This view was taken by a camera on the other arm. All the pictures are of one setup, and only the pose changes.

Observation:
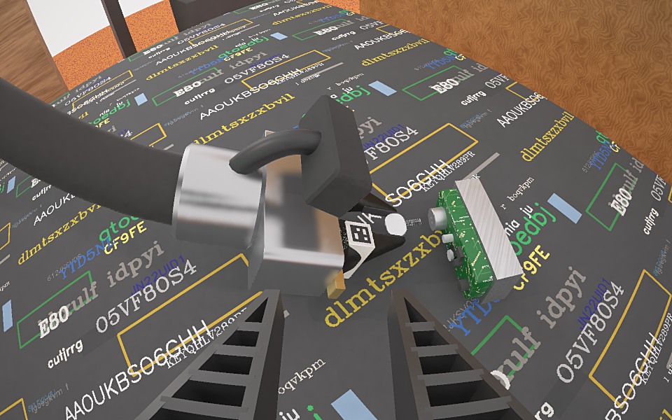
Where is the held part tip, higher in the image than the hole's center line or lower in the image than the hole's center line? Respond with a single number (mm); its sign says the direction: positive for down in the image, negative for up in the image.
0
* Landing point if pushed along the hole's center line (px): [431, 219]
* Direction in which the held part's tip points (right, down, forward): [0.99, -0.14, 0.03]
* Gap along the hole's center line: 9 mm

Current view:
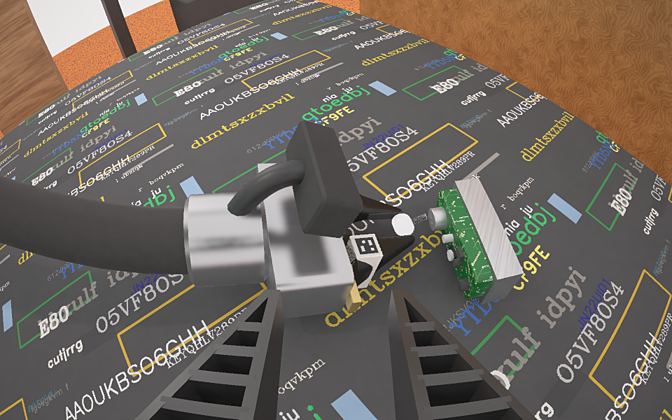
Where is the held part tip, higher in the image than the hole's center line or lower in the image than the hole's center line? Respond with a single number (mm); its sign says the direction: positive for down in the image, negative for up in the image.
-3
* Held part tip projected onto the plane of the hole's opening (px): [430, 216]
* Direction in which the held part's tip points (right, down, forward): [0.93, -0.35, -0.05]
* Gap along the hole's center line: 3 mm

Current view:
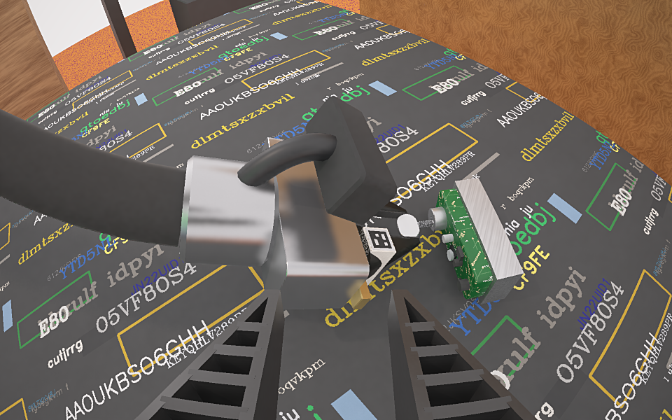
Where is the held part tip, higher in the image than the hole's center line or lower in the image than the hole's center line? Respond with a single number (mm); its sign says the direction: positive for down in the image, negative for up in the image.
2
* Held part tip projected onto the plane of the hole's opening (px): [435, 222]
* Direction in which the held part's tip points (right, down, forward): [0.99, -0.14, 0.03]
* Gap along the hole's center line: 2 mm

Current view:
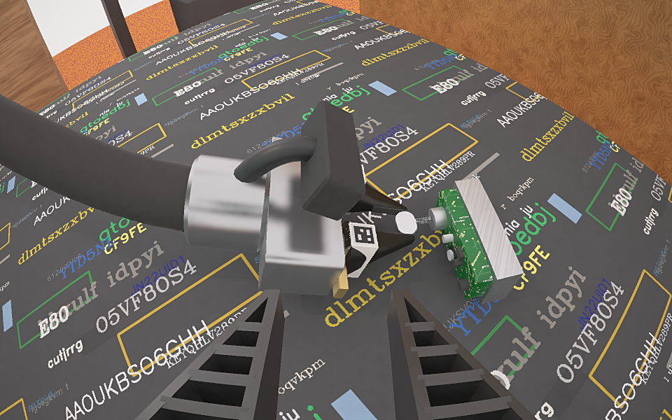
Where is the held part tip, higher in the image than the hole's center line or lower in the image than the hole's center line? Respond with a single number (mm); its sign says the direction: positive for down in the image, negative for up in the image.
0
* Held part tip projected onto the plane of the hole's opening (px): [431, 219]
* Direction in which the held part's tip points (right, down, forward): [0.99, -0.14, 0.03]
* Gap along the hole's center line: 1 mm

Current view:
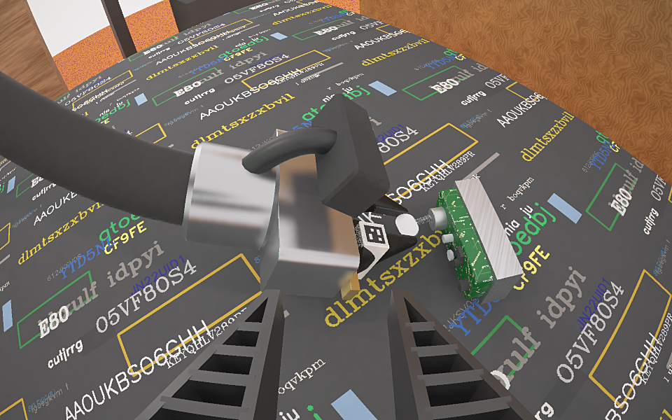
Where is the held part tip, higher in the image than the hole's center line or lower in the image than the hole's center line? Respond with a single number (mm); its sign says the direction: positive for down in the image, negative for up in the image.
-2
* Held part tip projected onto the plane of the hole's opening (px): [432, 217]
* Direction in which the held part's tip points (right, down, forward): [0.95, -0.32, 0.06]
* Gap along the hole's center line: 2 mm

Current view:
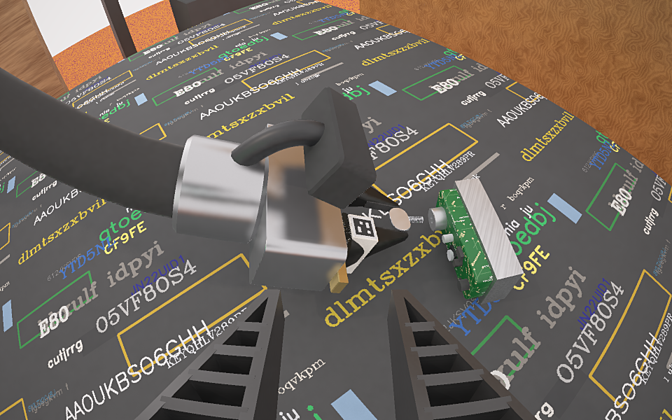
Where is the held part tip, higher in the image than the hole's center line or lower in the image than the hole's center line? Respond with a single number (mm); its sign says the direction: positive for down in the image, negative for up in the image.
-1
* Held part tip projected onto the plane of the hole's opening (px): [430, 218]
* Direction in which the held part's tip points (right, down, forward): [0.97, 0.00, 0.25]
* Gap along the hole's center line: 7 mm

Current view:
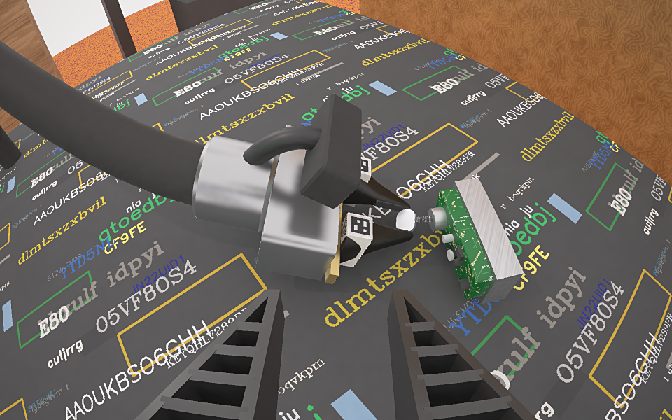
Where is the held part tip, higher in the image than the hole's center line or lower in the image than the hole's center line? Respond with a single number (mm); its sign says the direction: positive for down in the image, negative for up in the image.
-1
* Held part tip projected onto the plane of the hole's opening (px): [431, 218]
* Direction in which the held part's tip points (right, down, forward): [0.91, -0.11, -0.40]
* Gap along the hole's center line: 1 mm

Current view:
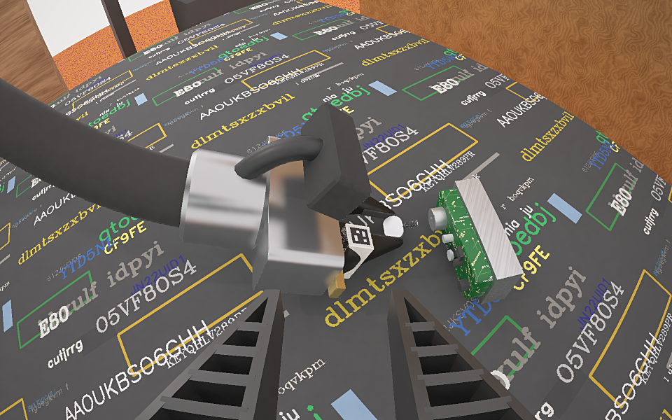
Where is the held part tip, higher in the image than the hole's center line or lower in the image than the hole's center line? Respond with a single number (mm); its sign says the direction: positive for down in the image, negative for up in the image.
1
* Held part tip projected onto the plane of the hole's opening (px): [429, 221]
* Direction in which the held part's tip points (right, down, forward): [0.97, -0.20, -0.15]
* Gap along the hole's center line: 9 mm
